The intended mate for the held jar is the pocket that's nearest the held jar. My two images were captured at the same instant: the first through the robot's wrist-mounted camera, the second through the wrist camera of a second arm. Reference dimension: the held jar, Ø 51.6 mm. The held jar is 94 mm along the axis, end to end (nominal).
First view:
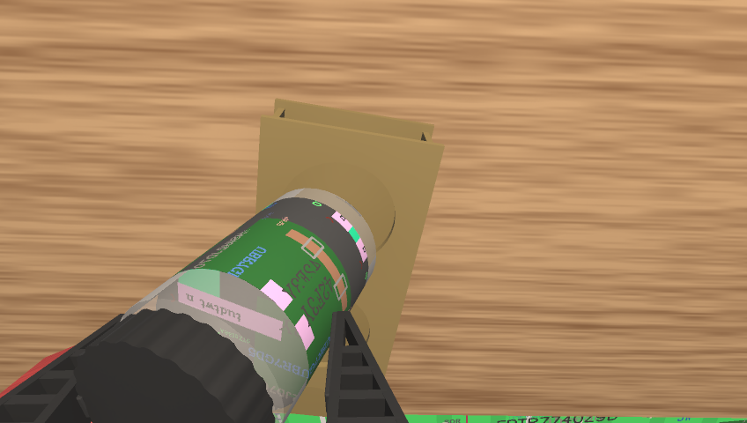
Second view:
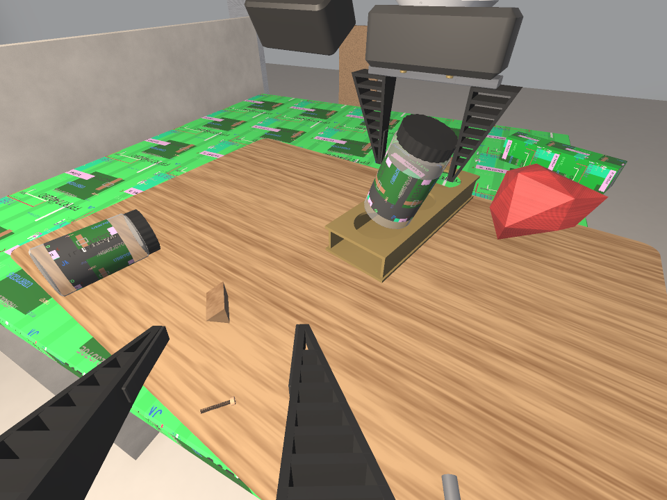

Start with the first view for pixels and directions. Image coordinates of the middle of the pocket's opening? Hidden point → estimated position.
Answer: (337, 216)
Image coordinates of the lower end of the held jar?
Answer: (320, 242)
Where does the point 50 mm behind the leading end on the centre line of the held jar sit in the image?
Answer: (257, 313)
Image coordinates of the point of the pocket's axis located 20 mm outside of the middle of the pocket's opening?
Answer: (334, 239)
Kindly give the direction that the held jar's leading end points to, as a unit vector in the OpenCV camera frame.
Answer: [0.30, -0.39, 0.87]
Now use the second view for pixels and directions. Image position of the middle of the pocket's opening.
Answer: (378, 223)
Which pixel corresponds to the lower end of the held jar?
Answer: (387, 211)
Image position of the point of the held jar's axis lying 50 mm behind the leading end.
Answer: (407, 173)
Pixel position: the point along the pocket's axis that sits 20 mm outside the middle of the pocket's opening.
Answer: (380, 207)
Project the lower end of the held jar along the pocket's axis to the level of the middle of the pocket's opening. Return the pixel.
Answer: (385, 223)
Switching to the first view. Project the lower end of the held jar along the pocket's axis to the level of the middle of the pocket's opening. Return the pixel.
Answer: (323, 224)
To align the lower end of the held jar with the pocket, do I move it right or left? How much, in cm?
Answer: right, 0.57 cm
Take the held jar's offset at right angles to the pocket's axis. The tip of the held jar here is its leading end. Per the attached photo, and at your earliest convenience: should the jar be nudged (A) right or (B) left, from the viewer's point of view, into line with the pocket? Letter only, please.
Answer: A
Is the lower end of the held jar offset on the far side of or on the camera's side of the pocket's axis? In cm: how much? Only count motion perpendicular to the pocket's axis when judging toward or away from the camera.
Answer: far side, 0.51 cm
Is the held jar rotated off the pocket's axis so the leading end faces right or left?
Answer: right
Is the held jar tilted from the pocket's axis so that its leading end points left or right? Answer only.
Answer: right
